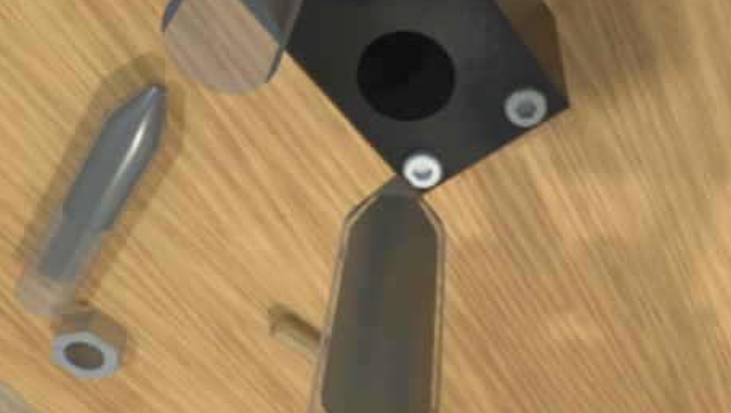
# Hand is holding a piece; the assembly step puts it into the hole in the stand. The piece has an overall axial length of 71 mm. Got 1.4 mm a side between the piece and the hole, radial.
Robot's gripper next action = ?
It's lined up and straight, so guide it straight in.
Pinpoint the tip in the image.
(399, 185)
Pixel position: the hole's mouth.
(406, 77)
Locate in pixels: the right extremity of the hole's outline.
(455, 84)
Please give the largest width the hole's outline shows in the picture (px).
100 px
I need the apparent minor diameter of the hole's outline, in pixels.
90 px
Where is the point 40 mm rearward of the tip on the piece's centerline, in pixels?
(375, 403)
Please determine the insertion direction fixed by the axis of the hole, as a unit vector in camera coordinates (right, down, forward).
[0.01, -0.65, 0.76]
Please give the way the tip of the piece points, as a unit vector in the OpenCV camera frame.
[0.01, -0.65, 0.76]
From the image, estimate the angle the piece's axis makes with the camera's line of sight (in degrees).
34°
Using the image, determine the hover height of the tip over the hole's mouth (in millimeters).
30.6 mm
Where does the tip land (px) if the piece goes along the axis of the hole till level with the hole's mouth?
(410, 79)
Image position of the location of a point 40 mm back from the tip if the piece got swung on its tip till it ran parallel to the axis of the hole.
(376, 404)
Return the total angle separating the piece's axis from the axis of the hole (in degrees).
0°
